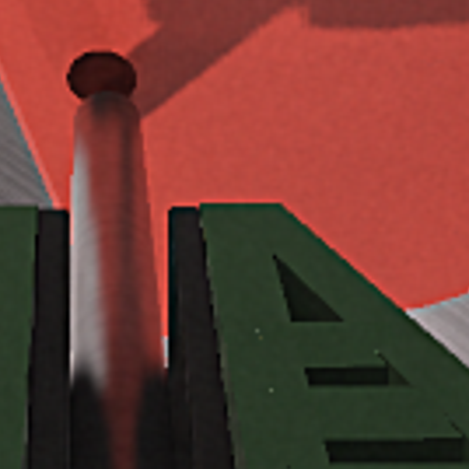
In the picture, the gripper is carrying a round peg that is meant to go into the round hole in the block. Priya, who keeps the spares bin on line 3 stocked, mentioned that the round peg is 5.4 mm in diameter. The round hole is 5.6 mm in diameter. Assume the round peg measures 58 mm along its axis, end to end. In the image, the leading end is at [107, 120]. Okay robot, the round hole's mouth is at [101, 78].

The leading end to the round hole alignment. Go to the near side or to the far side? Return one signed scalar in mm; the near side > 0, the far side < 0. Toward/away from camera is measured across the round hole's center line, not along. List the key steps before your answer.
Leading end at [107, 120], round hole at [101, 78]
Gap along the axis ≈ 2.0 mm
Pushed straight in, it lands at [108, 103]
Its miss has a component of 24.8 px to the far side
Scale that way ≈ 10.04 px/mm
Offset = 24.8 / 10.04 = 2.5 mm
Answer: +2.5
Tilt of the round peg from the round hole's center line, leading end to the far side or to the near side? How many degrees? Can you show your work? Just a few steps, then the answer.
If it were straight, the round peg would be seen about 40° from end-on
It's seen about 22° from end-on
Its tail end leans 40 - 22 = 18° to the near side, so its leading end points to the far side
Answer: 18° to the far side
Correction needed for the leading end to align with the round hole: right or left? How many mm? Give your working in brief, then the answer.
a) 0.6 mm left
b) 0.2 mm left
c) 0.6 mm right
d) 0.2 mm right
Leading end at [107, 120], round hole at [101, 78]
Gap along the axis ≈ 2.0 mm
Pushed straight in, it lands at [108, 103]
Its miss has a component of 7.7 px right
Scale that way ≈ 12.57 px/mm
Offset = 7.7 / 12.57 = 0.6 mm
Answer: a
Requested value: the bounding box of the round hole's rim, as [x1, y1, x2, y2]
[67, 50, 136, 106]
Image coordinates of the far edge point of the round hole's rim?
[100, 106]
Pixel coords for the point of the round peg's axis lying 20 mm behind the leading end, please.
[112, 235]
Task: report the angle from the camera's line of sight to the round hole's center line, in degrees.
38
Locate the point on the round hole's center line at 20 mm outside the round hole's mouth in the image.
[89, 264]
